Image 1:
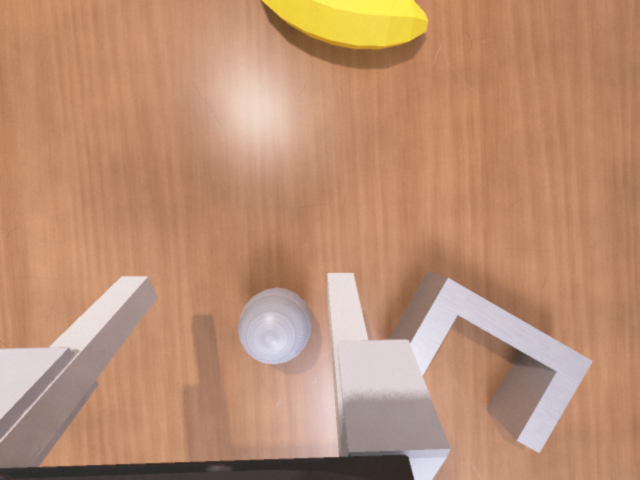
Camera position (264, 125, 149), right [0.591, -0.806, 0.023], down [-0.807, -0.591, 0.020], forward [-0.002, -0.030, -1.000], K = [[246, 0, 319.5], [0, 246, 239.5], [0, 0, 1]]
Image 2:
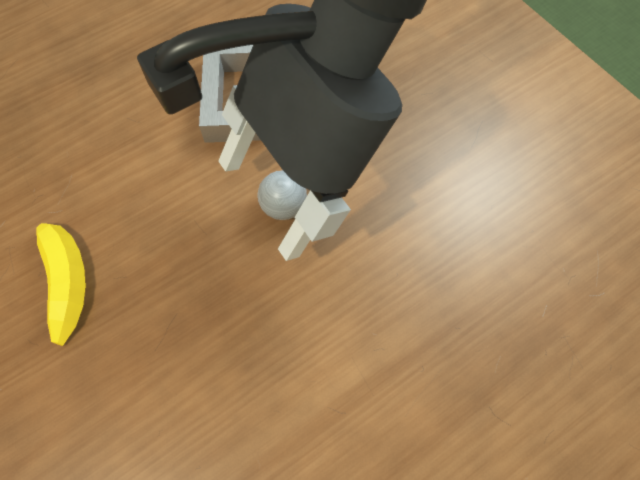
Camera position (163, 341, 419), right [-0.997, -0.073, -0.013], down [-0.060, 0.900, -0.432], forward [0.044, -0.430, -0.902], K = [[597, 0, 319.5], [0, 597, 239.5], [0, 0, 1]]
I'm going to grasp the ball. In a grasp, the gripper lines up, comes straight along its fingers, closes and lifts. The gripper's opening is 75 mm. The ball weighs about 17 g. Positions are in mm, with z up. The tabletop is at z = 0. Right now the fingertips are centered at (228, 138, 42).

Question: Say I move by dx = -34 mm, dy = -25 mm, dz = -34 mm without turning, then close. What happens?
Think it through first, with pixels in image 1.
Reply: Open fingertips: (194, 346) and (324, 343)
Their height above the table: 7 mm
Way in: clear.
The fingers overlap it by 15 mm from their tips.
They only catch its edge, so the first finger pushes it aside.
Answer: A finger catches its edge, and pushes it aside.

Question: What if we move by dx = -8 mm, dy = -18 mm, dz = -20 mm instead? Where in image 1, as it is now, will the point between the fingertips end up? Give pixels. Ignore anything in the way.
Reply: (272, 310)
